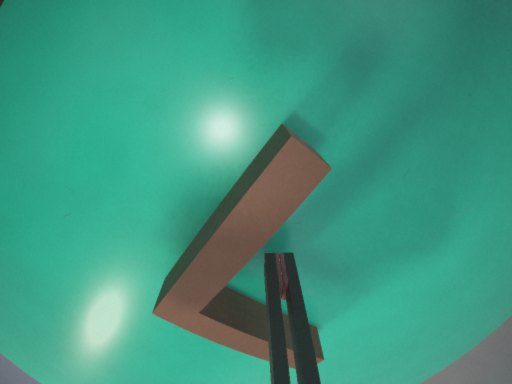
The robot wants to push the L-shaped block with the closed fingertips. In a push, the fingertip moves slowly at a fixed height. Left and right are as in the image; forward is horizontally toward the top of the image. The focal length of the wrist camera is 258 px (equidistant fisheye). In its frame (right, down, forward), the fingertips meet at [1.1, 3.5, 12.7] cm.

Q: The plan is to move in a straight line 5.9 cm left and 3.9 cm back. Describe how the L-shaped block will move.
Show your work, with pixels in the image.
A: The push goes from [278, 261] to [177, 309].
In the image, it goes mostly left.
The center of mass is at [242, 289]. Projected to the push's height, it's at [243, 280].
The push's line passes through the center of mass.
Pushing left, through the center of mass, slides it with almost no turn.
Answer: It slides along with almost no turn.

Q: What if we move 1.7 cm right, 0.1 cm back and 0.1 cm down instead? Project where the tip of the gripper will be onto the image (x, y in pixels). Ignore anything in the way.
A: [310, 260]
